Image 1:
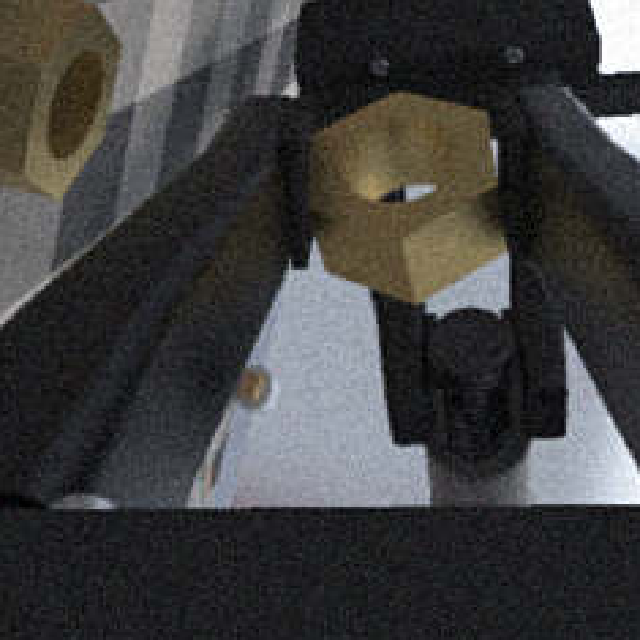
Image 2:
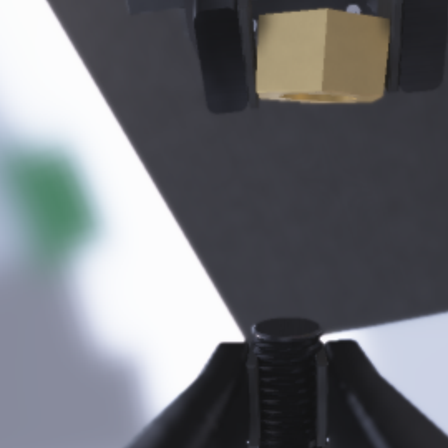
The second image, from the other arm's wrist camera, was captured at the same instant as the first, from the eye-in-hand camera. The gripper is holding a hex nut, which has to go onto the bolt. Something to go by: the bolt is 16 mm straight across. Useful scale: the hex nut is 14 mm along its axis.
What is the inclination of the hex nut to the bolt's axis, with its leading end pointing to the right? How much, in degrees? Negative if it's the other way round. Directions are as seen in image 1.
4.1
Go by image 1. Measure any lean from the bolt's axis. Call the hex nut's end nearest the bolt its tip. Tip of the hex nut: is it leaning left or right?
Right.
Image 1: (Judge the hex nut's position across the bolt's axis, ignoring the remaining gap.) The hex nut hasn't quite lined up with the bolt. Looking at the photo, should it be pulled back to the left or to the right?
It should be pulled back to the right.
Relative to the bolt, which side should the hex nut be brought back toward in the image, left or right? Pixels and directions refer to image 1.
Right
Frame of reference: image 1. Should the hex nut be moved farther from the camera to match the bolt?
Yes
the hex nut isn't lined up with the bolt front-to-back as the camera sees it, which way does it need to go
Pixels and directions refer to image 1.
back, away from the camera
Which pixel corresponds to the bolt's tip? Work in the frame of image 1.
[470, 337]
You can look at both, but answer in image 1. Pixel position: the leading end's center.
[414, 225]
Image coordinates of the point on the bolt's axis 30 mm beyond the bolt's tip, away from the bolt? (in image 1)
[463, 229]
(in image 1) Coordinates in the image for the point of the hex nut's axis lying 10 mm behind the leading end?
[403, 177]
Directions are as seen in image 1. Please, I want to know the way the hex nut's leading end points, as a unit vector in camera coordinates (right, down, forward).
[0.19, 0.75, 0.63]
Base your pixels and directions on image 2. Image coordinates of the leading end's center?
[317, 97]
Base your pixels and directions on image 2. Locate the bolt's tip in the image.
[286, 326]
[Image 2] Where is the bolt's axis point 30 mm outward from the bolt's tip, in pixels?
[284, 184]
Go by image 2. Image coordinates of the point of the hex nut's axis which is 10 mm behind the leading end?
[320, 44]
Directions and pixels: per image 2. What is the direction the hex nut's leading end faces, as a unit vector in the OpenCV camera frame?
[-0.04, 0.93, 0.36]
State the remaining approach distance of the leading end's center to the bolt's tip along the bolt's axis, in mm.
46.7 mm
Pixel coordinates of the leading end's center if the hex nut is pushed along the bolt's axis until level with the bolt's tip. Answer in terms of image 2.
[316, 309]
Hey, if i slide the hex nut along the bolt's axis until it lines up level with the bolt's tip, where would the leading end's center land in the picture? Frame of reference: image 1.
[434, 404]
